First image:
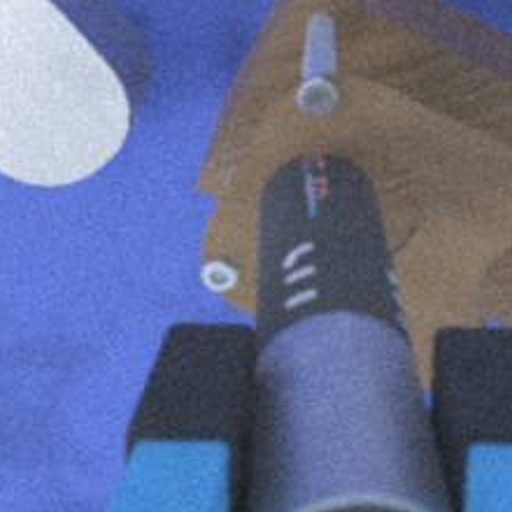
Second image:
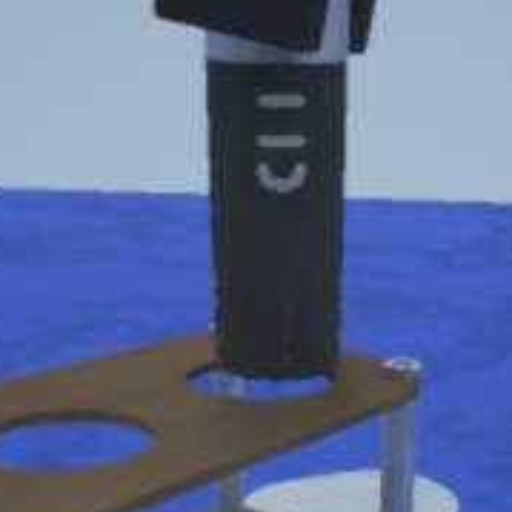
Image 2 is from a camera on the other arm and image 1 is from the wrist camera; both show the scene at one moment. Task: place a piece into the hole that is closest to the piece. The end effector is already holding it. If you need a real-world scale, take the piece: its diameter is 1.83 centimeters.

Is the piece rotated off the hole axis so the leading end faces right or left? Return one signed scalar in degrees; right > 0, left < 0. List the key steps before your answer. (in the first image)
Leading end at [318, 205]
50 mm back along its center line: [342, 447]
If it were straight, that would be at [309, 455]
The difference has a component of 32.8 px right
At about 10.0 px/mm, that's 32.8 / 10.0 = 3.3 mm
Its tail end leans asin(3.3 / 50) = 4° that way, so its leading end points left
Answer: -4
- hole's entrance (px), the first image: [353, 209]
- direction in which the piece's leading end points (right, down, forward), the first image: [-0.08, -0.34, 0.94]
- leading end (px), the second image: [277, 361]
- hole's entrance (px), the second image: [260, 376]
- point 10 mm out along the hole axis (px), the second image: [259, 305]
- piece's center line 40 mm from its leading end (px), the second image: [276, 61]
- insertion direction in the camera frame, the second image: [-0.01, 0.92, 0.40]
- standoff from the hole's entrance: 0.7 mm
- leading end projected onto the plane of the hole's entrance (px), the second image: [277, 366]
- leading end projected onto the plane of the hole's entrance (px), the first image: [318, 203]

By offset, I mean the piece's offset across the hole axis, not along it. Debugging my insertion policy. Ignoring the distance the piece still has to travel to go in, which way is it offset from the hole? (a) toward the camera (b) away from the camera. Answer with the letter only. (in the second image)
b

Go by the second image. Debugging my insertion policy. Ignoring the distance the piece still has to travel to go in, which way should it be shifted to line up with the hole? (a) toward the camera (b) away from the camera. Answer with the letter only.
a

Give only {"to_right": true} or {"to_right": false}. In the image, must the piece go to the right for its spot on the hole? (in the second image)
{"to_right": false}

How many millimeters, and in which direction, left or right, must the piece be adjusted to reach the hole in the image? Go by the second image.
2.5 mm, left
